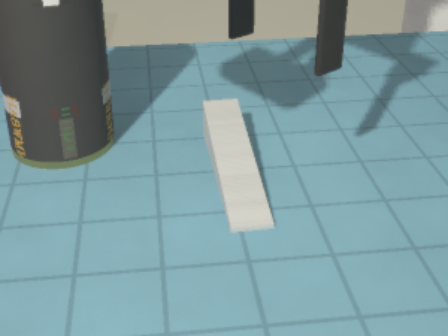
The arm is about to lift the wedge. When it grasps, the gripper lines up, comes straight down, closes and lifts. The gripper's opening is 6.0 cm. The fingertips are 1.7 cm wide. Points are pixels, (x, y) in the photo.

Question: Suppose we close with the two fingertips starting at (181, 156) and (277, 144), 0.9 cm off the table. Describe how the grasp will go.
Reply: It's held firmly, and lifts cleanly.
